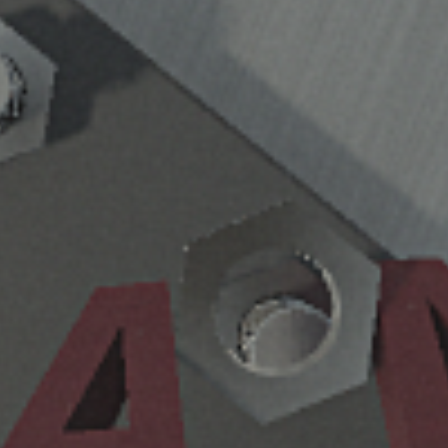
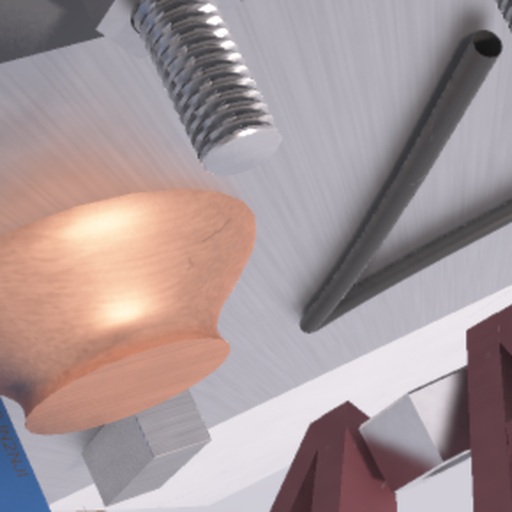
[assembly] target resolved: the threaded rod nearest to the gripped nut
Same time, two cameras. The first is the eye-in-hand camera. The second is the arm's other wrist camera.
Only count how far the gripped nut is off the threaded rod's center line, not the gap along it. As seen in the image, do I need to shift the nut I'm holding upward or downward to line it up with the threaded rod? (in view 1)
downward
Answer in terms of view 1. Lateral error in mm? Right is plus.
-4 mm
